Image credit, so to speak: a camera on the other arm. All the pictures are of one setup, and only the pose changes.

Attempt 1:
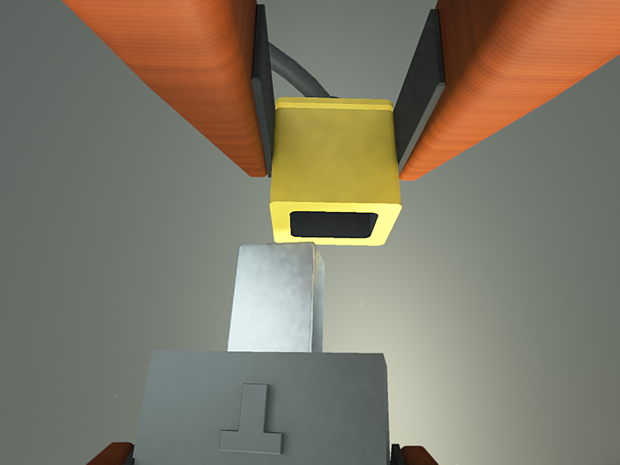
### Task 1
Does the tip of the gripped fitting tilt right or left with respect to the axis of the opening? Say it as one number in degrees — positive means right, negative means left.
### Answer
2
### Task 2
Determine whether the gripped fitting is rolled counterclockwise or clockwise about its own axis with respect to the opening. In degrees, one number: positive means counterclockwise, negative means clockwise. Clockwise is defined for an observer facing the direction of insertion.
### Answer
13
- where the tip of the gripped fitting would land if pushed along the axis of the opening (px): (284, 226)

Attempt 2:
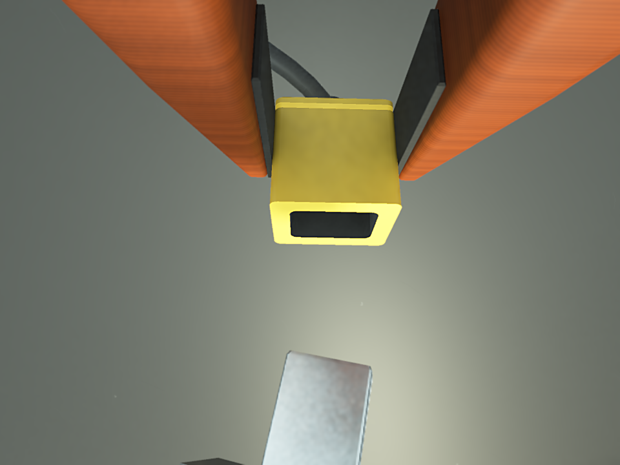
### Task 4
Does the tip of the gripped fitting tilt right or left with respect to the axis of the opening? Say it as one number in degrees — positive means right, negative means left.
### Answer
11
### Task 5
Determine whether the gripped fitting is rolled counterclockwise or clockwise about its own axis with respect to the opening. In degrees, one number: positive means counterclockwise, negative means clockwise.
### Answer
10
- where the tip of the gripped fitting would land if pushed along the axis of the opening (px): (330, 230)

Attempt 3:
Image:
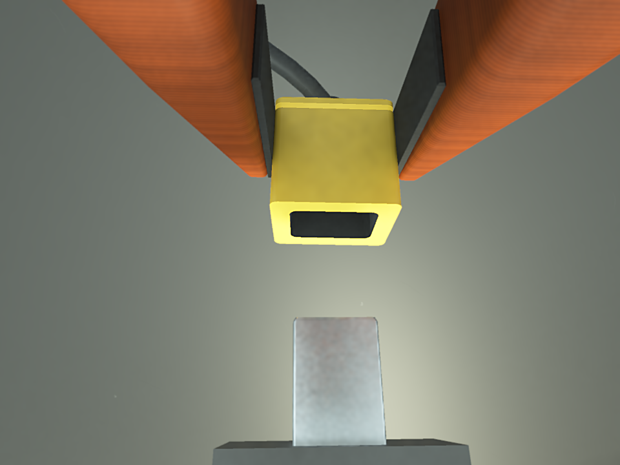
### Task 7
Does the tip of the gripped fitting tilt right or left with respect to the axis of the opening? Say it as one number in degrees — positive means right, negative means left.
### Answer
-1
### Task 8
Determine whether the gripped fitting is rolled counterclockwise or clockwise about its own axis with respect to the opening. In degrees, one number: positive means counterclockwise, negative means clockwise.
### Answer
-1
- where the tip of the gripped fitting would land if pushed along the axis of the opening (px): (332, 229)

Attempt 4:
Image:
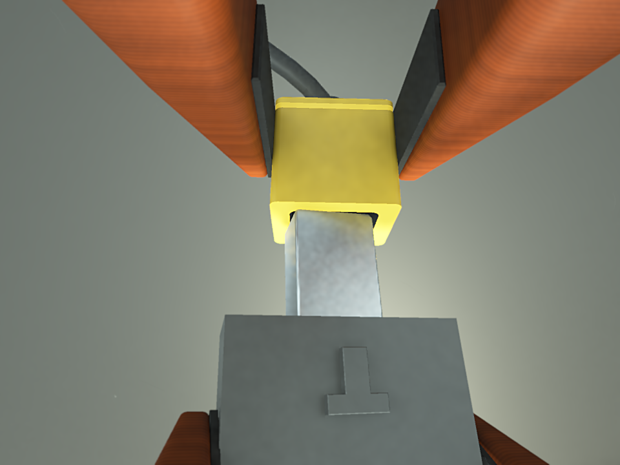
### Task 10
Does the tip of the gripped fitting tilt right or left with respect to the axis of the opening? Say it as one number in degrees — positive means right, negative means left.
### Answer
-3
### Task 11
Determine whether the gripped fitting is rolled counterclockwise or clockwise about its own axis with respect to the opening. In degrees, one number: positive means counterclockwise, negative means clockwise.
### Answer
-12
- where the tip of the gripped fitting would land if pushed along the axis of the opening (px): (326, 220)

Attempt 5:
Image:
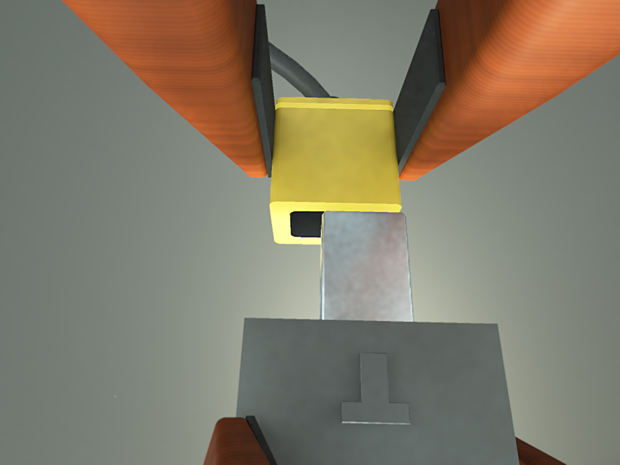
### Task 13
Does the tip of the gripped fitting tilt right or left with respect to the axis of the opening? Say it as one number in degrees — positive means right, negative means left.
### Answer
1
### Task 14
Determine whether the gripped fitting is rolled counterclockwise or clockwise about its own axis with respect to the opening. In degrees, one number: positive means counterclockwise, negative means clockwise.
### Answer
1
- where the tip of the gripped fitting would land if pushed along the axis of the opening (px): (360, 216)
